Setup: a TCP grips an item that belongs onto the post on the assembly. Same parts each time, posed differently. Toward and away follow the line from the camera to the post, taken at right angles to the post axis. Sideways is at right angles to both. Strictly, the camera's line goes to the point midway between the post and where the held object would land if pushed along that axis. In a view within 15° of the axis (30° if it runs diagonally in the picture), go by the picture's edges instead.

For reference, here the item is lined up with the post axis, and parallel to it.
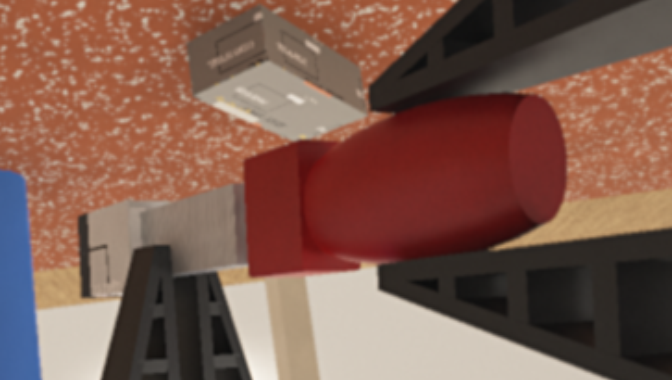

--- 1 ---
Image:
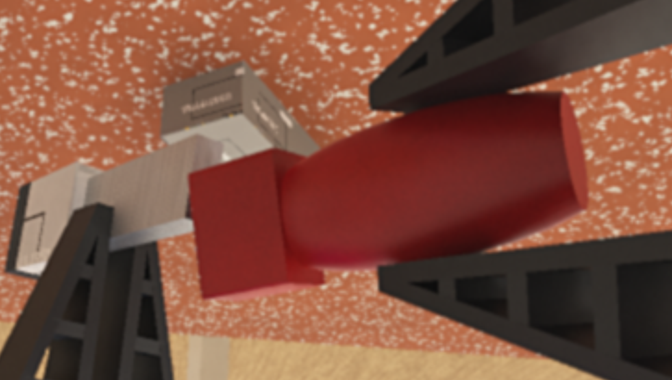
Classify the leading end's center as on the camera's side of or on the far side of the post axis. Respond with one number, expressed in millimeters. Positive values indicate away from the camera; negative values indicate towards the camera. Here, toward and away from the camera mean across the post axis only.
-4.0

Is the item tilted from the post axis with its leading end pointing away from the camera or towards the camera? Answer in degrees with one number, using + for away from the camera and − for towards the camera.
-20

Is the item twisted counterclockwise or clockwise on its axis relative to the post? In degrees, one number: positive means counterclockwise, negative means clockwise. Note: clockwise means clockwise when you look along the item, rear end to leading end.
+14

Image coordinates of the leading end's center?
(214, 238)

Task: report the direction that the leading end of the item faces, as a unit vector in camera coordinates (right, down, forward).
[-0.78, 0.15, 0.61]

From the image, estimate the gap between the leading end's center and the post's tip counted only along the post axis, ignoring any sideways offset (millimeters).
3.6 mm

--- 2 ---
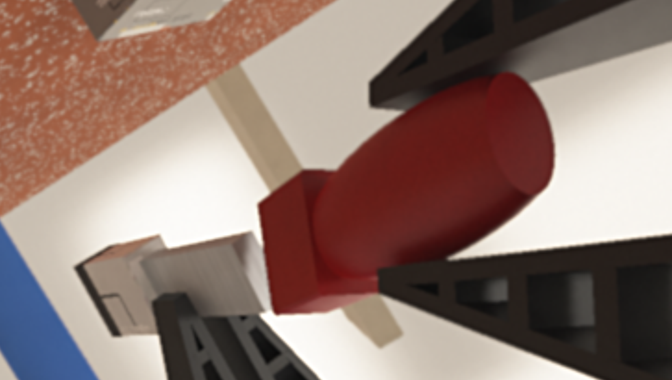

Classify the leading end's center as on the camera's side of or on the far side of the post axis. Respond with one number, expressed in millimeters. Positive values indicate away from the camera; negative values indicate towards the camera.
+0.5

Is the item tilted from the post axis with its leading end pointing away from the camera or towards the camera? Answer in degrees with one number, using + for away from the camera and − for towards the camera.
+5

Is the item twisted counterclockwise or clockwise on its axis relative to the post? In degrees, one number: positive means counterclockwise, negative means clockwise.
-28

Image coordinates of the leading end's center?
(292, 257)

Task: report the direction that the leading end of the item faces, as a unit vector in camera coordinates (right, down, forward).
[-0.35, 0.21, 0.91]

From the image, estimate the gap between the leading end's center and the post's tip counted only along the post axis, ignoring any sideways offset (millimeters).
12.2 mm

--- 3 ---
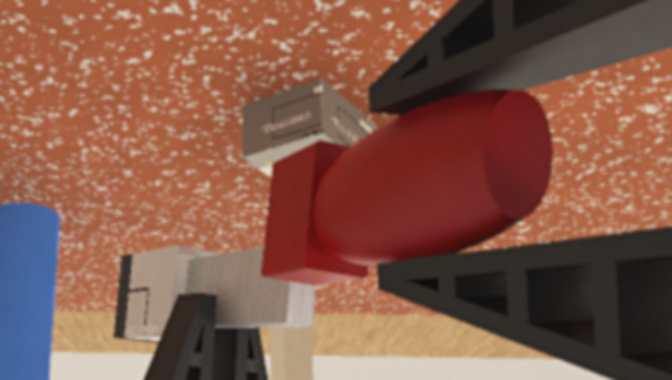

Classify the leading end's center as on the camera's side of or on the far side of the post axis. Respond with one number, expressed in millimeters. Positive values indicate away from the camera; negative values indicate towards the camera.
-2.0

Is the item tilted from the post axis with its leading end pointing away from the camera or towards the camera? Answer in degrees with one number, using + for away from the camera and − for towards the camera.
+8

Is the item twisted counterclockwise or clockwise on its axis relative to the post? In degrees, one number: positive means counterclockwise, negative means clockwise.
-1

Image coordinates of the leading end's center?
(295, 224)

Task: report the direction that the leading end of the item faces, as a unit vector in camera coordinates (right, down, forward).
[-0.33, 0.05, 0.94]

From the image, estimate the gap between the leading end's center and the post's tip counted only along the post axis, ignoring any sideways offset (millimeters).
3.1 mm

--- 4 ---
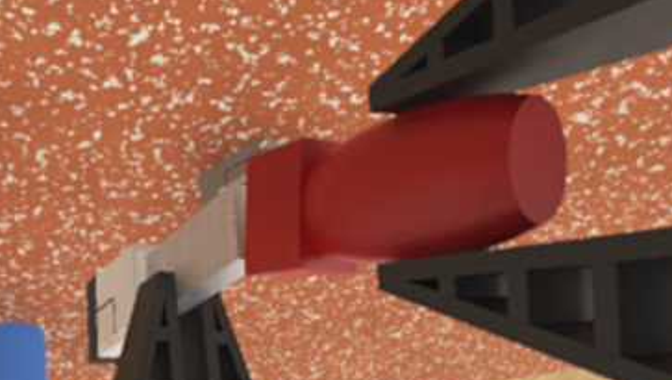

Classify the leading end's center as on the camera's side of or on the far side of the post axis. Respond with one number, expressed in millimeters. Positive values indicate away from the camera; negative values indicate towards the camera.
-1.8

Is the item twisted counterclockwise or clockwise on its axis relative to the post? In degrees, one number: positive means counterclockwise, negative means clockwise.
+2

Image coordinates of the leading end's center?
(272, 218)

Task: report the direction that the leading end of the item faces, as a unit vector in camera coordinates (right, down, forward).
[-0.46, 0.03, 0.89]

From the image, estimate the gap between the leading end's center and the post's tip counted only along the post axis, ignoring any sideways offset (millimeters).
9.5 mm

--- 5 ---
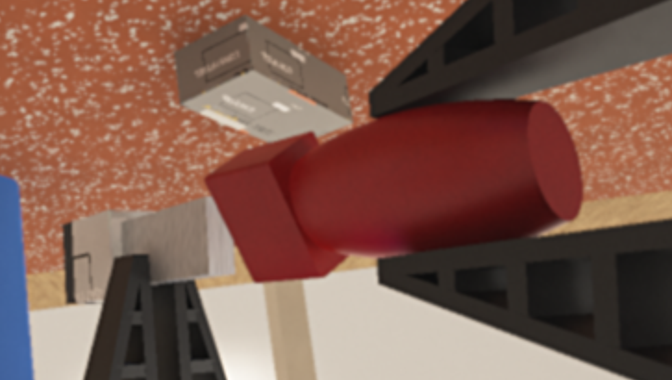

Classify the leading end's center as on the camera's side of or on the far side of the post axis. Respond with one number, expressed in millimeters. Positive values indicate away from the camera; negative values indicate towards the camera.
-3.9

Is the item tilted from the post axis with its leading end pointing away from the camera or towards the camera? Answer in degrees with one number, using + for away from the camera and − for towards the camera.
-8

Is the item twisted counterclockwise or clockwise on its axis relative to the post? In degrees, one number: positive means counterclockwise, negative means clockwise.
+30

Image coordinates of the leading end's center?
(250, 216)

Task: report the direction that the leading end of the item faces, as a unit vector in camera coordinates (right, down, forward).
[-0.58, 0.03, 0.81]

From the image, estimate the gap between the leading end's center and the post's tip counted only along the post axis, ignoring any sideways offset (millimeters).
19.4 mm

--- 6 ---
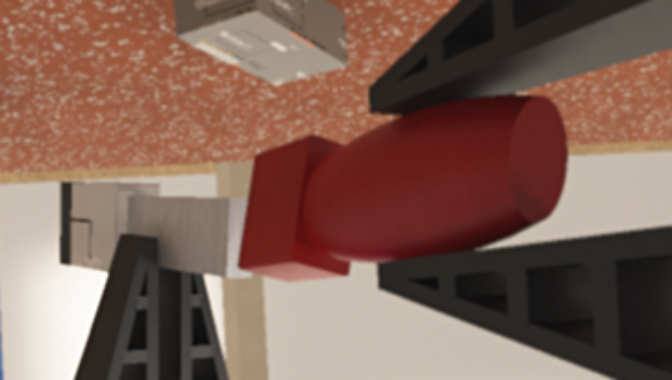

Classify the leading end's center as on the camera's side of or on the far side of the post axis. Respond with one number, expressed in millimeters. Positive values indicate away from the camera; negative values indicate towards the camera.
-1.4

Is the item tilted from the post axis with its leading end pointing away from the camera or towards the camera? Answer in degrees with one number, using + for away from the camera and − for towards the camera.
+4

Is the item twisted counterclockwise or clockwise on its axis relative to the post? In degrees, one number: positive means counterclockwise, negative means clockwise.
-14

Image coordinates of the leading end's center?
(272, 218)

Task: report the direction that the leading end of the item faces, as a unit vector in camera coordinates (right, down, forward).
[-0.46, 0.03, 0.89]

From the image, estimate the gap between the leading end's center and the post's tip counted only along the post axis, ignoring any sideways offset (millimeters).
12.8 mm

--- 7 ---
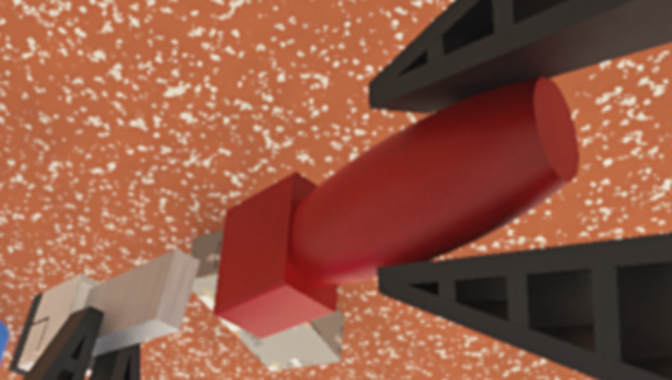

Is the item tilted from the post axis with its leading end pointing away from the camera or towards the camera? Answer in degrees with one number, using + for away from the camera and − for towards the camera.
-11

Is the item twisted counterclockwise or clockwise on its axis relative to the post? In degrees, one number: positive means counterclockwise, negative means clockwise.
+2

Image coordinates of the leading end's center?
(244, 273)

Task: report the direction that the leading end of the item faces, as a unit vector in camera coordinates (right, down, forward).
[-0.62, 0.29, 0.73]

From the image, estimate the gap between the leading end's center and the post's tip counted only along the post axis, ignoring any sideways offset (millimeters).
25.6 mm
